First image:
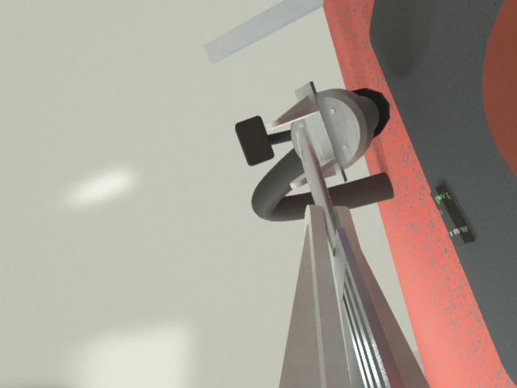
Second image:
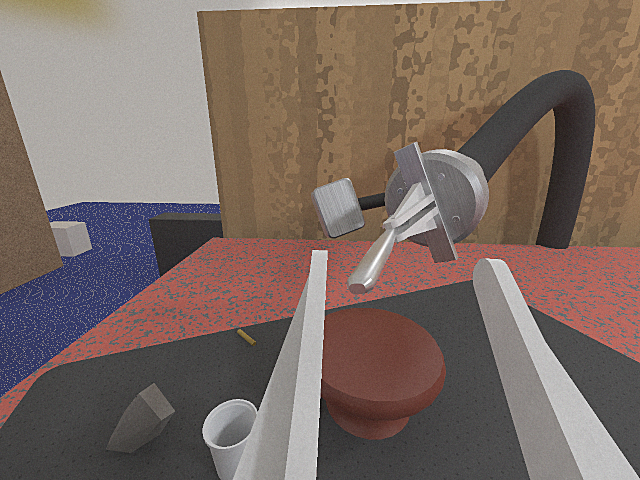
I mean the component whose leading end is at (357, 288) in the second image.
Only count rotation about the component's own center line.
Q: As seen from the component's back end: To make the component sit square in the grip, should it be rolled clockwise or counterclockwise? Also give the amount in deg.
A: 10° clockwise
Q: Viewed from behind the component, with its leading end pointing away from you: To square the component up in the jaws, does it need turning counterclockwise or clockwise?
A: Clockwise
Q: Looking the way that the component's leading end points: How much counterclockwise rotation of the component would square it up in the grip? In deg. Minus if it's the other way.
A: -10
